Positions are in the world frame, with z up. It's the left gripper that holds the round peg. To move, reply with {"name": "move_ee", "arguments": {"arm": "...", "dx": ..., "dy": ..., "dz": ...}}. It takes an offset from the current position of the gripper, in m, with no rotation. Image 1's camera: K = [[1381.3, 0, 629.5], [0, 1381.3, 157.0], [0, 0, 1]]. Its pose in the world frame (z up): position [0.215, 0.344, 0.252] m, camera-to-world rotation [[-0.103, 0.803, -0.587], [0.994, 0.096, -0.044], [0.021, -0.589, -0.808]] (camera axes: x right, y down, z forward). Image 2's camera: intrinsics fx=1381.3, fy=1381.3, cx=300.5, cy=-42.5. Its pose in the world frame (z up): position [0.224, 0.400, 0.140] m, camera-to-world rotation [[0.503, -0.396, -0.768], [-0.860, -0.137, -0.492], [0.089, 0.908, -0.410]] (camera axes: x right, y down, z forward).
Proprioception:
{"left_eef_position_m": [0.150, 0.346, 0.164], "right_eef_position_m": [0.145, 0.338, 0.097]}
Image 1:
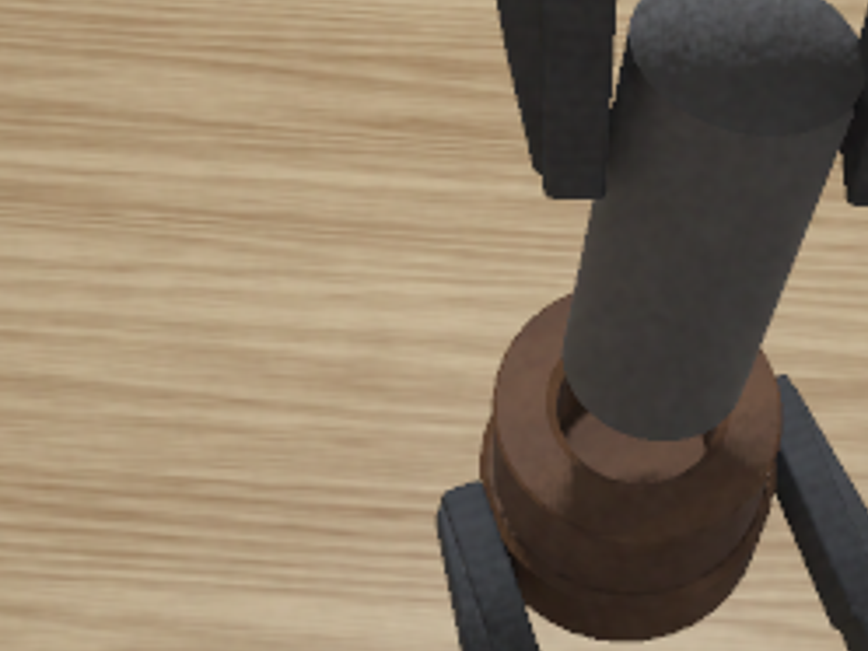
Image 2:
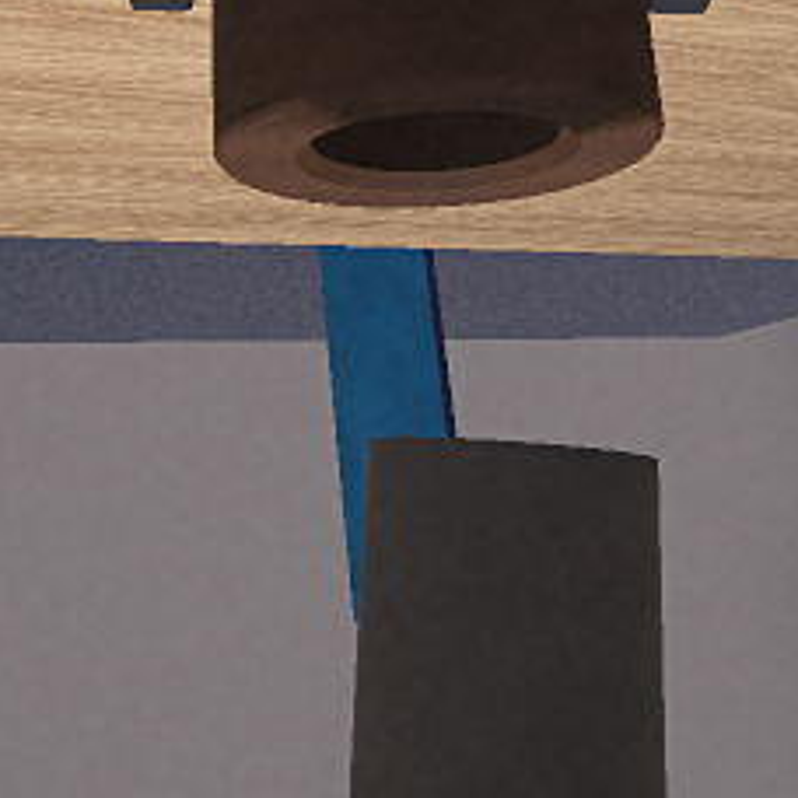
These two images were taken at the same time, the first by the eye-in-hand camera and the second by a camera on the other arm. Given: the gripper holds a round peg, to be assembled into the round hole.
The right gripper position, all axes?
[0.145, 0.338, 0.097]
